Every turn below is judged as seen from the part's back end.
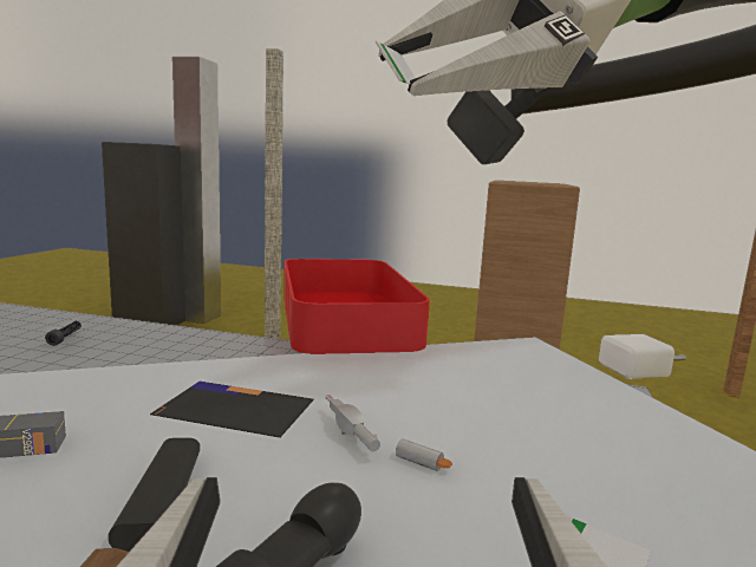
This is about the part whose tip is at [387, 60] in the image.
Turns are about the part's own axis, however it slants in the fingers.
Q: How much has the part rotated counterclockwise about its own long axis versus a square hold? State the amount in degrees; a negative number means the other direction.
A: 11.1
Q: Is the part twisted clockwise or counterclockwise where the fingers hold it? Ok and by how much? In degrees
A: counterclockwise, 11.1°
